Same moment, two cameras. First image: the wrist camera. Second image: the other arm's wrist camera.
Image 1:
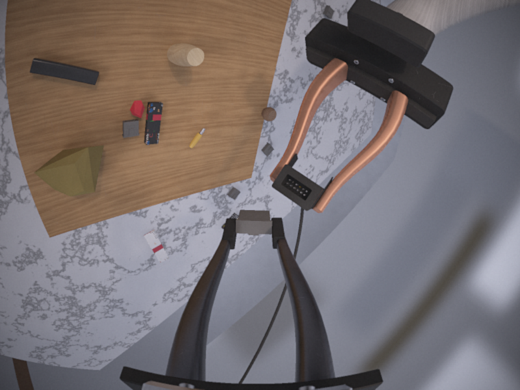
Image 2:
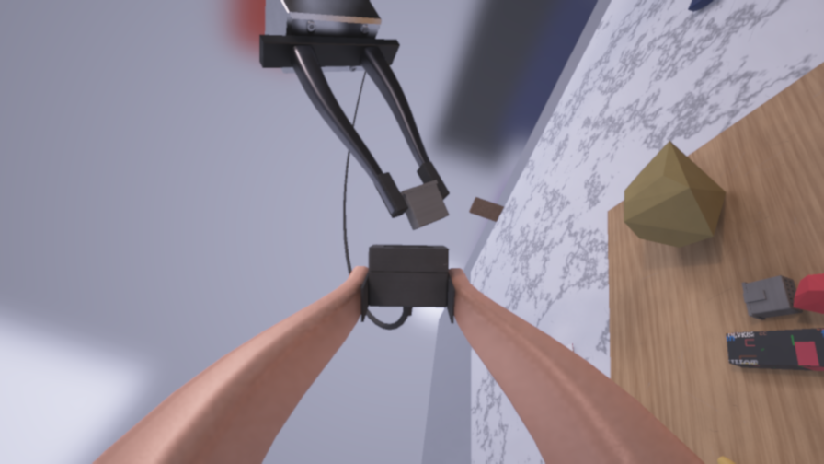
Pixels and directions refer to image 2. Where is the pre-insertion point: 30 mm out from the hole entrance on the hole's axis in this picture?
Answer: (410, 176)
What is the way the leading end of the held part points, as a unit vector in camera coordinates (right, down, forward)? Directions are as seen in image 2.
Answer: [0.40, 0.92, -0.04]
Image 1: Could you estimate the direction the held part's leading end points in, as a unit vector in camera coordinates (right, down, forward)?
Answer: [0.00, -0.28, 0.96]
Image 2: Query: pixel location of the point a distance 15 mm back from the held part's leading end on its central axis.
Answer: (420, 197)
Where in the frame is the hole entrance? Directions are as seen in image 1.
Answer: (296, 187)
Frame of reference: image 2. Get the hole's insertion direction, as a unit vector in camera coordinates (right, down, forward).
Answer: [-0.02, 1.00, 0.03]
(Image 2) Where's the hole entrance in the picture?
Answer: (408, 246)
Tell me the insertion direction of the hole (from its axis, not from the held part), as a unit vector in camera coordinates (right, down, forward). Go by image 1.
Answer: [0.32, 0.00, 0.95]
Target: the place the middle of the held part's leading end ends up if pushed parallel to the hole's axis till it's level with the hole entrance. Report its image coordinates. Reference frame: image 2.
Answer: (431, 242)
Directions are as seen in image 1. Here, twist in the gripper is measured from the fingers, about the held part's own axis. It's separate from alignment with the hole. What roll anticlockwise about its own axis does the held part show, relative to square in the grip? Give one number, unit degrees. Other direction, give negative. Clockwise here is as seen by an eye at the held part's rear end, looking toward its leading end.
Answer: -3
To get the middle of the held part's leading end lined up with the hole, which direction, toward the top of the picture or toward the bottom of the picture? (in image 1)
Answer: up
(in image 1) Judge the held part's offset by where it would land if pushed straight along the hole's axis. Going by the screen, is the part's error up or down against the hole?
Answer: The error is down on the screen.
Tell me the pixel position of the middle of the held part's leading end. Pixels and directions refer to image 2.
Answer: (431, 222)
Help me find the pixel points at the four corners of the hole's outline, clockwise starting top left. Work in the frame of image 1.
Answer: (287, 173), (312, 190), (305, 201), (280, 184)
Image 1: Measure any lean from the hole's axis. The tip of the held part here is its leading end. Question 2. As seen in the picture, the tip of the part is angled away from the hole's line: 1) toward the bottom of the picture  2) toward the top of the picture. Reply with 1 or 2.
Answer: 2
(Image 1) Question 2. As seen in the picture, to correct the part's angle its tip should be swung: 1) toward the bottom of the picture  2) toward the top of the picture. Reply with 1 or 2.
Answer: 1
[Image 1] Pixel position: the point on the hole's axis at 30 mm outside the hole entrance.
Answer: (287, 185)
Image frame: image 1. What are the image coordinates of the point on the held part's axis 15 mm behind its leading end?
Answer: (254, 224)
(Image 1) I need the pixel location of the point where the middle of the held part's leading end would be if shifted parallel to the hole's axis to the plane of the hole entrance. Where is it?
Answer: (259, 214)
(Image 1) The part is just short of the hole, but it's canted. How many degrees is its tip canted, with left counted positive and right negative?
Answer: +18°
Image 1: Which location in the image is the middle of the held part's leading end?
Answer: (254, 215)
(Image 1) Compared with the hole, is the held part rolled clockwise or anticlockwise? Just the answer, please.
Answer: anticlockwise
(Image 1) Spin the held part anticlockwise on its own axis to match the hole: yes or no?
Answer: no
